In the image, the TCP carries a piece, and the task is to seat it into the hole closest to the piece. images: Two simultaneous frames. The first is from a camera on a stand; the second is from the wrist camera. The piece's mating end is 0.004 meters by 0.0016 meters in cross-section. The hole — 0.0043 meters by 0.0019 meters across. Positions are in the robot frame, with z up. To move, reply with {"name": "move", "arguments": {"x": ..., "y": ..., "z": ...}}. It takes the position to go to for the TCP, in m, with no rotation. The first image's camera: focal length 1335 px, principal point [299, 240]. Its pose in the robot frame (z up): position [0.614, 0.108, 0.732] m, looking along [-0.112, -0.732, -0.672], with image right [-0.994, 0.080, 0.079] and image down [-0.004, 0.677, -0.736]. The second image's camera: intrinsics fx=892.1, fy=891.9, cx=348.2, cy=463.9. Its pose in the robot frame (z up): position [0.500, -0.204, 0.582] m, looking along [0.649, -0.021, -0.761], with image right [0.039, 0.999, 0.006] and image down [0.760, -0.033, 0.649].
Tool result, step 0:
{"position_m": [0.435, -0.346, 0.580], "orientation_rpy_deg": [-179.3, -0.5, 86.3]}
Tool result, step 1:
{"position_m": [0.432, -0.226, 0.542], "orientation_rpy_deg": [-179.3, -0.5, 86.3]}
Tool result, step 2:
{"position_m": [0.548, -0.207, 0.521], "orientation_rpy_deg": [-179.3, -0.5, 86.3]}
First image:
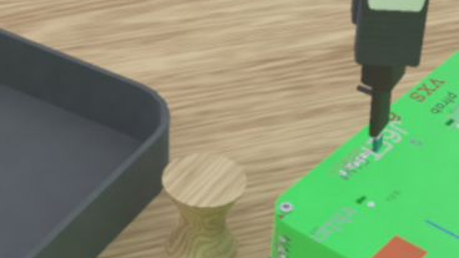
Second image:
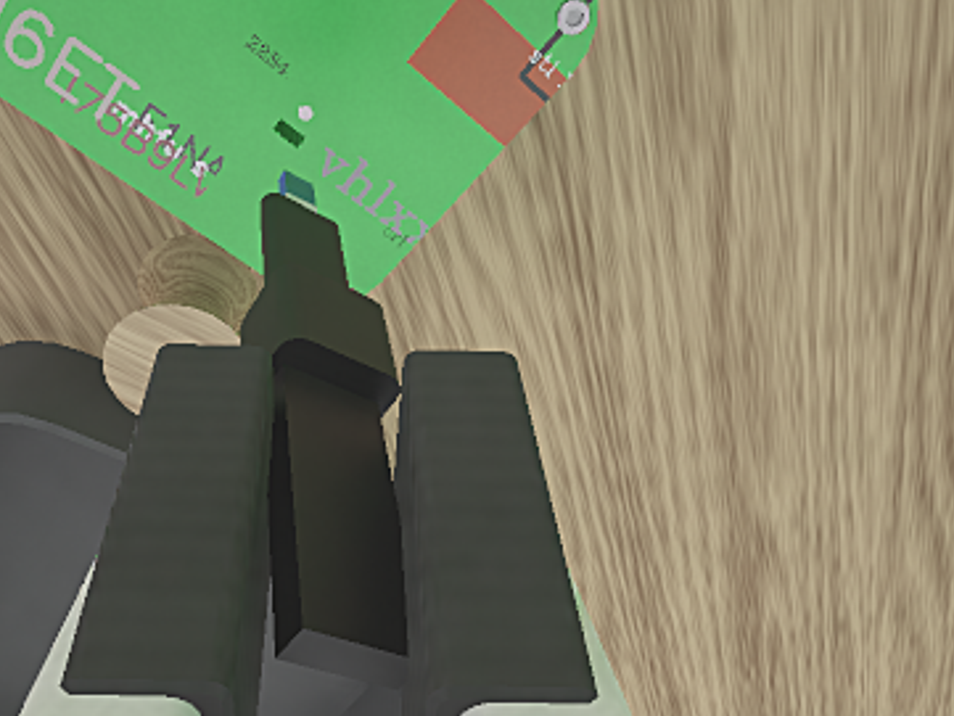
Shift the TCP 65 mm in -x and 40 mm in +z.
{"name": "move", "arguments": {"x": 0.483, "y": -0.207, "z": 0.561}}

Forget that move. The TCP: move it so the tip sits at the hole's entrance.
{"name": "move", "arguments": {"x": 0.550, "y": -0.209, "z": 0.499}}

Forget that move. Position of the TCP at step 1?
[0.432, -0.226, 0.542]
